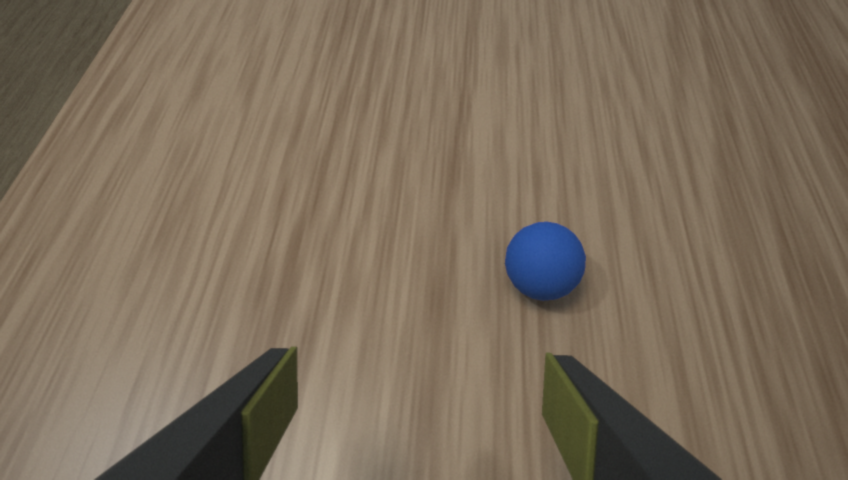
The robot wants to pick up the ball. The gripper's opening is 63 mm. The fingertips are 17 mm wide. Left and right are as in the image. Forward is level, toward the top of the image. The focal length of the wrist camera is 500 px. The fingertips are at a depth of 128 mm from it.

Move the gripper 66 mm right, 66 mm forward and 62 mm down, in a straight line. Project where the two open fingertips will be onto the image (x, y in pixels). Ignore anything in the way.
(499, 268) and (644, 271)

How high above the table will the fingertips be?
27 mm

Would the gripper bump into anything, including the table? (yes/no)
no

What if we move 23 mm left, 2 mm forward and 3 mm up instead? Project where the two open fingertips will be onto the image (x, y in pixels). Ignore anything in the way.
(203, 365) and (452, 371)

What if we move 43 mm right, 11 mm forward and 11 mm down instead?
(458, 351) and (677, 357)
